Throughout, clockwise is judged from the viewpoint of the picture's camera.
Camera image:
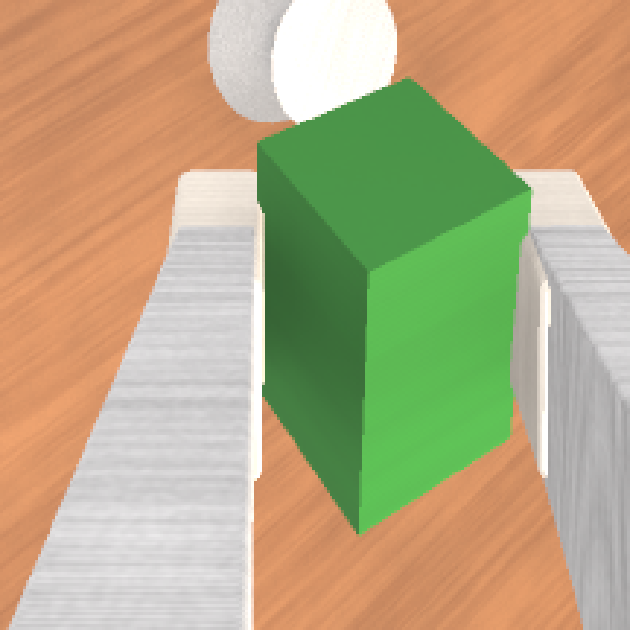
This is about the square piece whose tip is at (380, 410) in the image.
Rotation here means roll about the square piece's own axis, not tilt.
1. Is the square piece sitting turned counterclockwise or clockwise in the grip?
Counterclockwise
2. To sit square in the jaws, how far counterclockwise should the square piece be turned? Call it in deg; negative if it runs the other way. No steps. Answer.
-31
